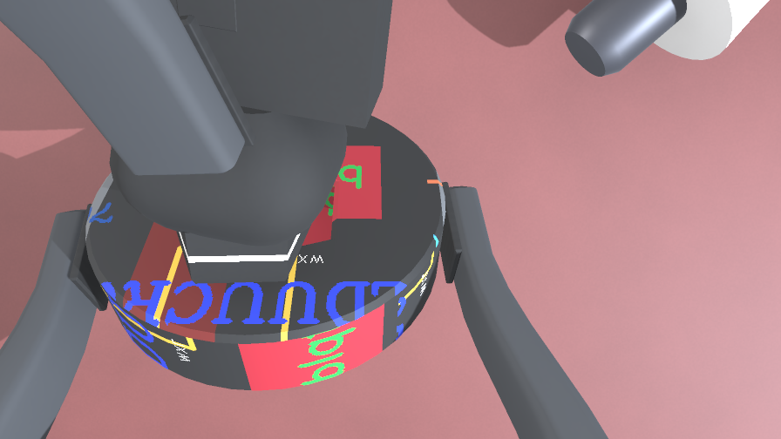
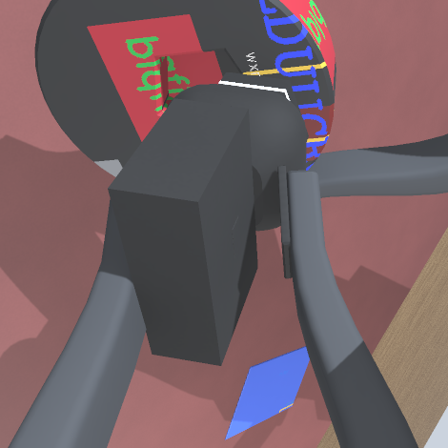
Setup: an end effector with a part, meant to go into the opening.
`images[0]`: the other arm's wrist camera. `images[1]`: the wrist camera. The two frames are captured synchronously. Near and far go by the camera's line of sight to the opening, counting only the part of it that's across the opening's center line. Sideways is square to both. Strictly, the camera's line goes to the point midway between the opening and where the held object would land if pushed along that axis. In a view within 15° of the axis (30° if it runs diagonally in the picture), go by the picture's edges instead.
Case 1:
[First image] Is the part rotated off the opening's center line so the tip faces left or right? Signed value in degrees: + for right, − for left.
-6
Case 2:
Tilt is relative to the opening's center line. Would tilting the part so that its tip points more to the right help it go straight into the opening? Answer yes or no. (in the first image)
yes
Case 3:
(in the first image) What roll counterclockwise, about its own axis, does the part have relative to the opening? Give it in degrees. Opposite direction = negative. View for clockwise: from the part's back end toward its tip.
-11
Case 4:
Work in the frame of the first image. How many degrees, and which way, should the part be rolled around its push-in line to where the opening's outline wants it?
11° counterclockwise.
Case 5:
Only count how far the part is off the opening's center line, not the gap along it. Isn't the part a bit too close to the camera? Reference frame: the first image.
Yes
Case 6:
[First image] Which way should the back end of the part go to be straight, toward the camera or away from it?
Toward the camera, by 6°.
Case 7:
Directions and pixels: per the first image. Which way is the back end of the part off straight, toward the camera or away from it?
Away from the camera, by 6°.
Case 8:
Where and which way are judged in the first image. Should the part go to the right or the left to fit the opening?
It should go to the right.
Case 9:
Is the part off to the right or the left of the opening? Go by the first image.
It's off to the left.
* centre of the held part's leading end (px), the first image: (243,243)
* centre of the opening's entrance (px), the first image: (279,207)
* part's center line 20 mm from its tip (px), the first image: (237,143)
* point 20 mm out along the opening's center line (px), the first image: (266,122)
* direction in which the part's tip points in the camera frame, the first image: [-0.12, 0.79, 0.60]
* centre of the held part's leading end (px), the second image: (260,112)
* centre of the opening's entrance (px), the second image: (204,94)
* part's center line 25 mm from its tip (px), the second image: (228,176)
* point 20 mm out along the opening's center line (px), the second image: (186,147)
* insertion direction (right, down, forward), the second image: [0.02, -0.70, 0.71]
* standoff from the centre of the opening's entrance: 4 mm
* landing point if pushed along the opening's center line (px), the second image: (262,103)
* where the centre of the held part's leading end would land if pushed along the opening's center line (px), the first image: (246,257)
